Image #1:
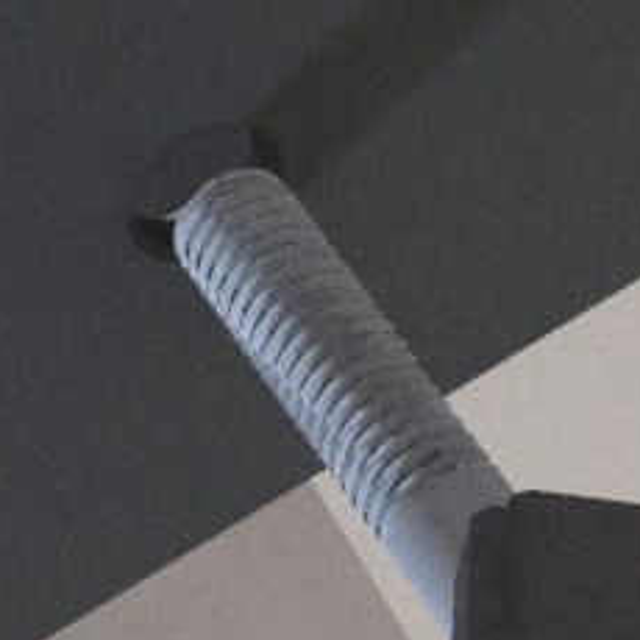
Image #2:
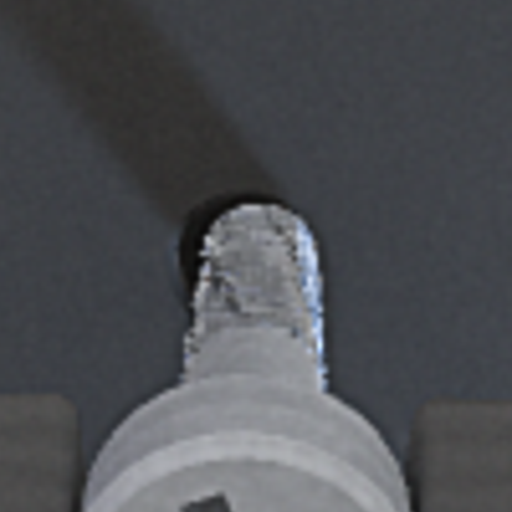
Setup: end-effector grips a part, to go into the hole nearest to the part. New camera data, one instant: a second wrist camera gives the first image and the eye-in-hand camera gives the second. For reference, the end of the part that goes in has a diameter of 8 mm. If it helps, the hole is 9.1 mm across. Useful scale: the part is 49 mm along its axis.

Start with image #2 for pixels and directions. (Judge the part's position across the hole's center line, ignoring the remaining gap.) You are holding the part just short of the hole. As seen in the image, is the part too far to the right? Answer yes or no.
Yes

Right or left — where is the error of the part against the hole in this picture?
Right

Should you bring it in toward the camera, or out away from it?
Out away from it

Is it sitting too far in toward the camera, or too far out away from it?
Too far in toward the camera
